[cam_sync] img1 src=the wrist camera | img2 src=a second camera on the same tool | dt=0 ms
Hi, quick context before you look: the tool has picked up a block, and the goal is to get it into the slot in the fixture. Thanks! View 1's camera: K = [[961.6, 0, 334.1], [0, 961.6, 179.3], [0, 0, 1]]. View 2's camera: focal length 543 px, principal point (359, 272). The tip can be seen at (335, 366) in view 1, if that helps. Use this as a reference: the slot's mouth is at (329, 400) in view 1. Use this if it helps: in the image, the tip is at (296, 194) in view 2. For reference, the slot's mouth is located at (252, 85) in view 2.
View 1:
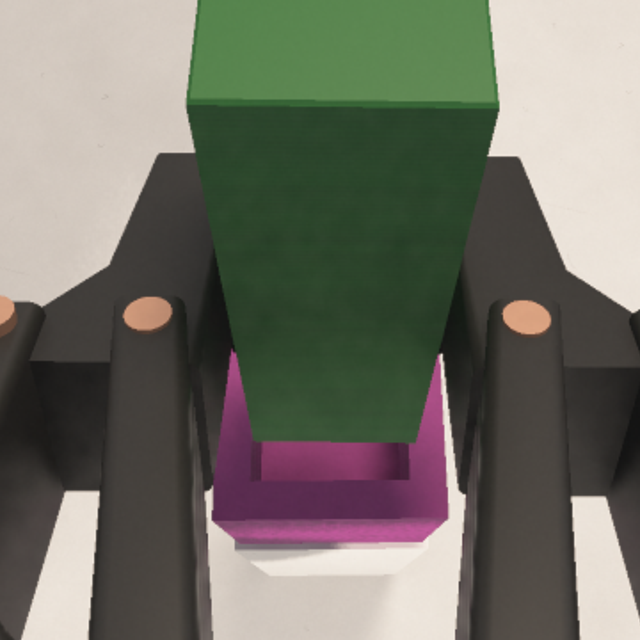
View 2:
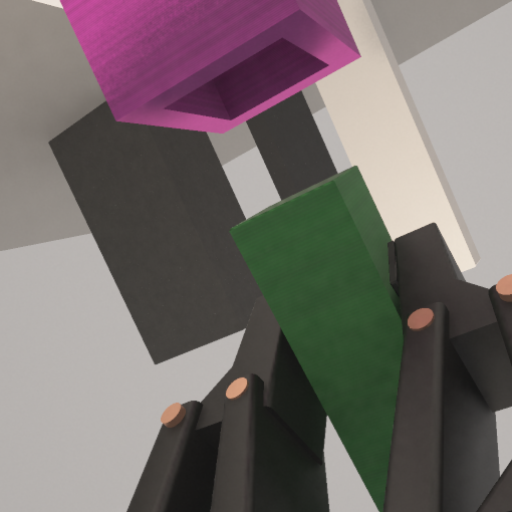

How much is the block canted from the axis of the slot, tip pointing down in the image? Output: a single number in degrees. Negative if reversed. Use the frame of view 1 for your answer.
8
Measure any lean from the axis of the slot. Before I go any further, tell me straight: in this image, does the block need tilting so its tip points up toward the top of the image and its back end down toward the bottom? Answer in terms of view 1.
Yes
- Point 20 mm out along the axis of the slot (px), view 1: (328, 372)
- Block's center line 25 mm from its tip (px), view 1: (337, 291)
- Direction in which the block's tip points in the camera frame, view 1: [-0.01, 0.54, 0.84]
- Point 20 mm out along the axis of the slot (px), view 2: (294, 178)
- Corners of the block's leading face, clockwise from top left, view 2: (228, 229), (268, 206), (356, 164), (333, 179)
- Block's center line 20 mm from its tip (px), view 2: (340, 281)
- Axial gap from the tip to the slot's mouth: 23.2 mm
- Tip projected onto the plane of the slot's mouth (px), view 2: (248, 87)
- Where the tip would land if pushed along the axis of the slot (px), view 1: (335, 399)
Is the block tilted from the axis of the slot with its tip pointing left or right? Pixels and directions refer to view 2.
Left
